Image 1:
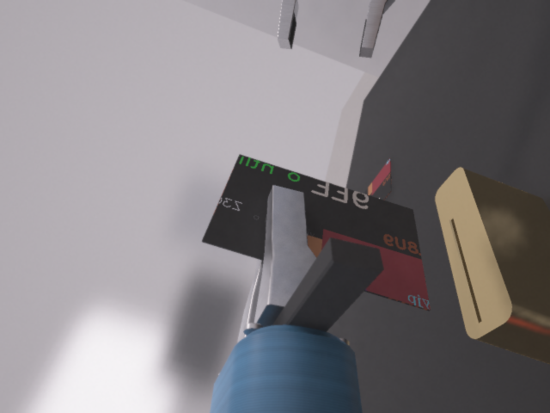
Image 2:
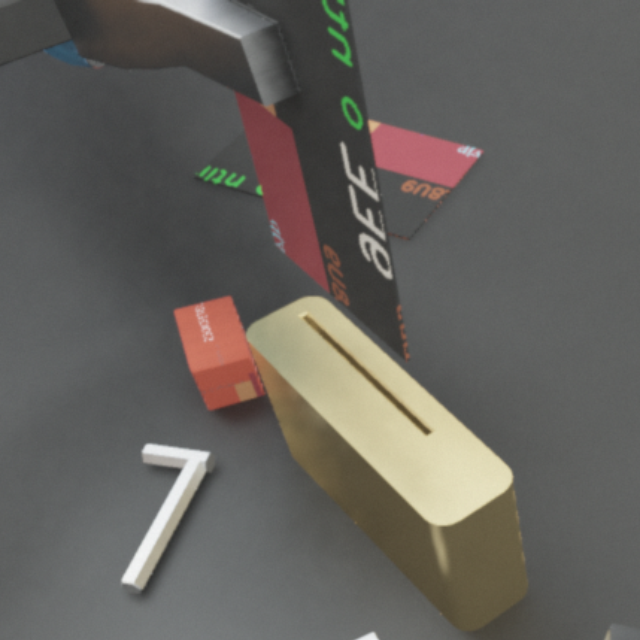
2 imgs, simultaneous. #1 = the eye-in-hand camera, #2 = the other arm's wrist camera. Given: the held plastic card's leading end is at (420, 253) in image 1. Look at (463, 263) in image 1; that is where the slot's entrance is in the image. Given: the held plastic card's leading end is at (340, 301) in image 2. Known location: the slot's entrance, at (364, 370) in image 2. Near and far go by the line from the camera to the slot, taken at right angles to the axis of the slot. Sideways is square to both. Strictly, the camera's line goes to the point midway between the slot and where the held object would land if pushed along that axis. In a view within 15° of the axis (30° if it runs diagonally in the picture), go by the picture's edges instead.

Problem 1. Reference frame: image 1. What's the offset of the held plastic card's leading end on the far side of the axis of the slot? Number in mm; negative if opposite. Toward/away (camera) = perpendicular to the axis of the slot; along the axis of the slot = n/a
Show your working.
Image 1: tip at (420, 253), slot at (463, 263)
Image 2: tip at (340, 301), slot at (364, 370)
Let g be the gap along the axis, d the offset away from image 1's camera, and s the offset downward in image 1
s ≈ 2.1 mm
In image 1 it looks 15.9 mm out along the axis: 0.83 g + 0.56 d = 15.9
In image 2 it looks -0.9 mm across the axis (right is positive): 0.91 d + 0.41 s = -0.9
Solving: g = 20.5 mm, d = -1.9 mm
Final answer: -1.9
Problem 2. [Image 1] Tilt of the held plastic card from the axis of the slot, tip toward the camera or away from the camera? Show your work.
If it were straight, the held plastic card would be seen about 62° from end-on
It's seen about 64° from end-on
Its back end leans 64 - 62 = 2° away from the camera, so its tip points toward the camera
Final answer: Toward
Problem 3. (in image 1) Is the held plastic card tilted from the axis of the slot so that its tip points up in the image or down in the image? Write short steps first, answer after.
Tip at (420, 253)
50 mm back along its center line: (307, 218)
If it were straight, that would be at (309, 214)
The difference has a component of 4.2 px down in the image
At about 2.45 px/mm, that's 4.2 / 2.45 = 1.7 mm
Its back end leans asin(1.7 / 50) = 2° that way, so its tip points up in the image
Final answer: Up
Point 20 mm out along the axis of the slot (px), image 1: (420, 248)
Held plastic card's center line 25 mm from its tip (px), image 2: (319, 210)
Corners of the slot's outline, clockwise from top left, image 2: (302, 317), (308, 314), (430, 429), (424, 432)
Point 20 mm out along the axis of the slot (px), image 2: (346, 309)
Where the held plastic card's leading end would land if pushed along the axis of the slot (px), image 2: (358, 364)
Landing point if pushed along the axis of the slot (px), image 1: (464, 269)
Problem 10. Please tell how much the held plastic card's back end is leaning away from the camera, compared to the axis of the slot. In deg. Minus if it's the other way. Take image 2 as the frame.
1
